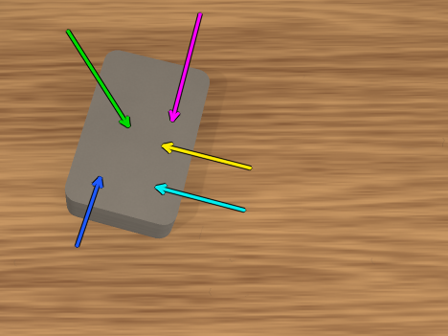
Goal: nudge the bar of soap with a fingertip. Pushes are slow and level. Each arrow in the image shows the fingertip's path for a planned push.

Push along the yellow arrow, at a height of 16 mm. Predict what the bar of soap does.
It slides along with almost no turn.
